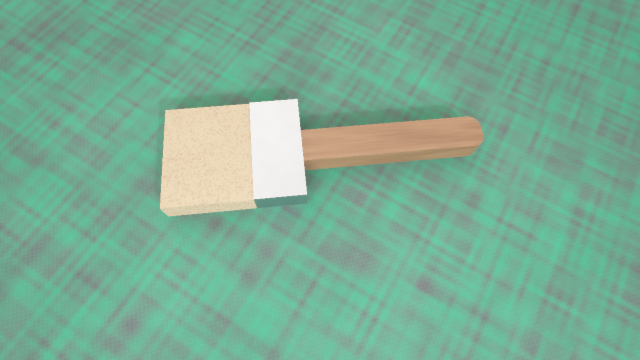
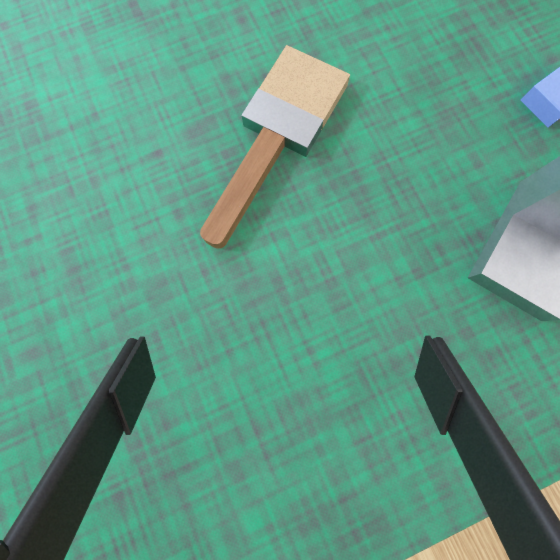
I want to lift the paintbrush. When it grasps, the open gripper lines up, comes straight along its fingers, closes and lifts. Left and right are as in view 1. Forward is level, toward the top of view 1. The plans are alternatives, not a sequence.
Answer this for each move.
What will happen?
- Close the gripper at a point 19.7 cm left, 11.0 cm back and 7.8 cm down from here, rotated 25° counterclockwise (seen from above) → The fingers miss it, and close on air.
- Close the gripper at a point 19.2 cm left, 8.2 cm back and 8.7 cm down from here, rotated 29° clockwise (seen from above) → It's held firmly, and lifts cleanly.
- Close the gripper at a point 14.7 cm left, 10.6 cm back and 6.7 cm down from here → The fingers miss it, and close on air.
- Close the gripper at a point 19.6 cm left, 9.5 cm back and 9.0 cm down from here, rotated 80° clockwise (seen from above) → It slips out of the fingers as they lift.
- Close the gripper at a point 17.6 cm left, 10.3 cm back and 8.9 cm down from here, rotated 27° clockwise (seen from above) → It's held firmly, and lifts cleanly.
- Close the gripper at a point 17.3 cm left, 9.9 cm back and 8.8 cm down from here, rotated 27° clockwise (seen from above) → It's held firmly, and lifts cleanly.
